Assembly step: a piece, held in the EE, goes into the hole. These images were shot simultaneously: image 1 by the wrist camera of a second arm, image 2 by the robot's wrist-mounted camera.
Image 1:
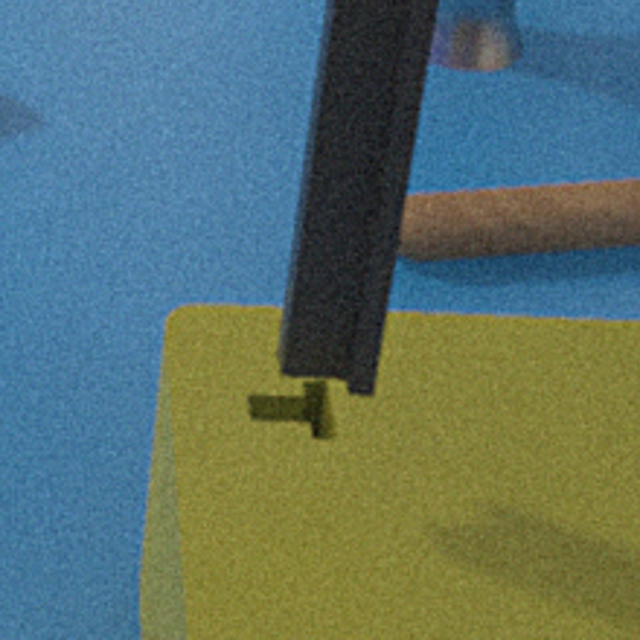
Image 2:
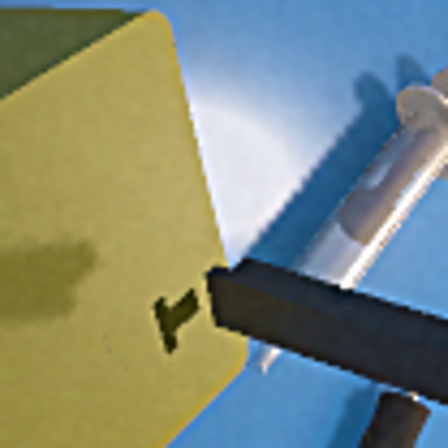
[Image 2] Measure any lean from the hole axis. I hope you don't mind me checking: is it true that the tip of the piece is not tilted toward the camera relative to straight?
No

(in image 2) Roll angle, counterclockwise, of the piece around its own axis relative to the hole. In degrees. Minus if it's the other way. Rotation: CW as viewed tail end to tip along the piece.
0

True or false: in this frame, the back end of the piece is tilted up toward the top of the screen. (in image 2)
False

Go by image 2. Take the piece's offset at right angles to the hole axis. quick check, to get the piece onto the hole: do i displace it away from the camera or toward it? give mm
away from the camera, 5.6 mm

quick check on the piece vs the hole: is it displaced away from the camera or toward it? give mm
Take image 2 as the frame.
toward the camera, 5.6 mm

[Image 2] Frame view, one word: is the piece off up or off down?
up
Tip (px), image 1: [322, 368]
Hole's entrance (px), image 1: [290, 408]
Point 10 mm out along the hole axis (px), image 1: [301, 330]
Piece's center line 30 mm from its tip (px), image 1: [366, 79]
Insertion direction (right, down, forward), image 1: [-0.06, 0.89, 0.45]
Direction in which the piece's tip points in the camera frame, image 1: [-0.08, 0.93, 0.35]
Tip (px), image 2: [228, 283]
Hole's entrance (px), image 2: [178, 314]
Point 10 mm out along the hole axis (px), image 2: [233, 326]
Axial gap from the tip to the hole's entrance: 0.0120 m
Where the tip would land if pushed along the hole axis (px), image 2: [161, 270]
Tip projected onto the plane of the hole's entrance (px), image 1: [307, 464]
